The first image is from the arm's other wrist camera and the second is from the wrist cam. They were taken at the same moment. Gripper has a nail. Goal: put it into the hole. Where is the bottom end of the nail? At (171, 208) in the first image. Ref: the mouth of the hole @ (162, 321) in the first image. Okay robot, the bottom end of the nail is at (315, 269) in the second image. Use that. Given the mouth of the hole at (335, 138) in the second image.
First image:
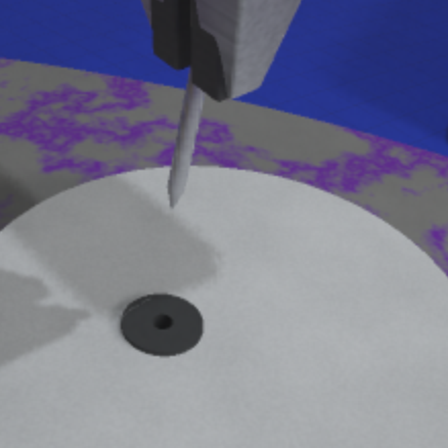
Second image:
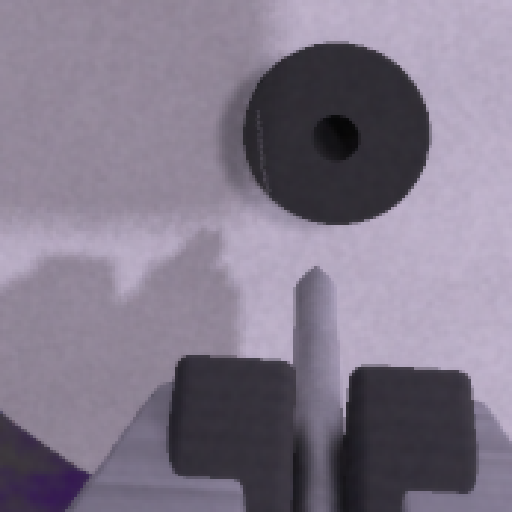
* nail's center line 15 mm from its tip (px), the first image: (187, 128)
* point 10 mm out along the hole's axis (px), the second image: (326, 183)
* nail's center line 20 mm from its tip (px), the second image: (317, 397)
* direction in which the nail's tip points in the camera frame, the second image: [0.05, -0.41, 0.91]
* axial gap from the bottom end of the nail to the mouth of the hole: 0.0255 m
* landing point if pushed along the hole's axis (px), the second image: (340, 140)
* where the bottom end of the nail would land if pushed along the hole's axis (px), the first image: (162, 323)
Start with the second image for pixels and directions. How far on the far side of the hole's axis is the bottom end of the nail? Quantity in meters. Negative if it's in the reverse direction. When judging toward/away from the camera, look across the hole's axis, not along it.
+0.0001
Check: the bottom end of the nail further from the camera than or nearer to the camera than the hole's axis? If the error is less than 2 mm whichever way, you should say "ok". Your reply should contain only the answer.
ok
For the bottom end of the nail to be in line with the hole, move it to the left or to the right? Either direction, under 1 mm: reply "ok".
ok
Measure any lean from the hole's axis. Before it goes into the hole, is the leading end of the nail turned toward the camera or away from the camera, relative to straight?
away
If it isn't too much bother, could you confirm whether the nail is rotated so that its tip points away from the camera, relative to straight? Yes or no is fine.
Yes
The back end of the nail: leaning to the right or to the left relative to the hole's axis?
right
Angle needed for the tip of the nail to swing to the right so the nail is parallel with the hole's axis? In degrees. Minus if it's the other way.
+4
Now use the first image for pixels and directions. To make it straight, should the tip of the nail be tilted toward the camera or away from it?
The tip should be tilted 2° toward the camera.
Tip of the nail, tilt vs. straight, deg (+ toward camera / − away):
-2°
